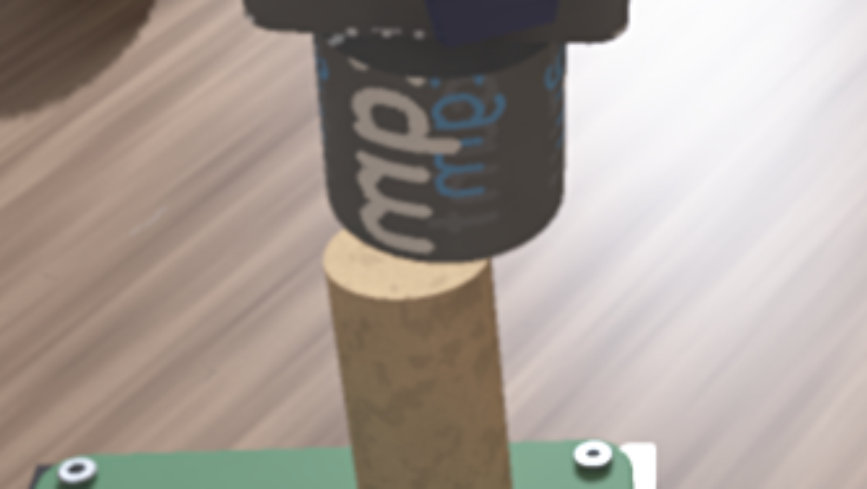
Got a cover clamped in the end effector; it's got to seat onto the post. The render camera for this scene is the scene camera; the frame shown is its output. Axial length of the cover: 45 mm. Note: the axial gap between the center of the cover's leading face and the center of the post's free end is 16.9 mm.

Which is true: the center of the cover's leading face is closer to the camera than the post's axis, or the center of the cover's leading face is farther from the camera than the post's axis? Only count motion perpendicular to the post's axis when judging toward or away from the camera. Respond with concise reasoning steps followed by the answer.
Leading end at (446, 187), post at (407, 252)
Gap along the axis ≈ 16.9 mm
Pushed straight on, it lands at (460, 318)
Its miss has a component of 70.8 px closer to the camera
Scale that way ≈ 4.83 px/mm
Offset = 70.8 / 4.83 = 14.7 mm
So: Closer
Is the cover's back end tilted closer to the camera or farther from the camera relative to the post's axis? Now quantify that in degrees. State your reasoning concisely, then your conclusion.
If it were straight, the cover would be seen about 59° from end-on
It's seen about 50° from end-on
Its back end leans 59 - 50 = 9° closer to the camera, so its leading end points farther from the camera
So: Closer, 9 degrees
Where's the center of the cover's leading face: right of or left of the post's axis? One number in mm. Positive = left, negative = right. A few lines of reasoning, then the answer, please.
Leading end at (446, 187), post at (407, 252)
Gap along the axis ≈ 16.9 mm
Pushed straight on, it lands at (460, 318)
Its miss has a component of 45.3 px right
Scale that way ≈ 8.92 px/mm
Offset = 45.3 / 8.92 = 5.1 mm
So: -5.1
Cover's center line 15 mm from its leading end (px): (442, 73)
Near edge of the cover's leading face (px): (455, 266)
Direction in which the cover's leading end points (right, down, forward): [-0.09, 0.69, 0.71]
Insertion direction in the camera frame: [-0.01, 0.80, 0.60]
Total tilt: 10 degrees
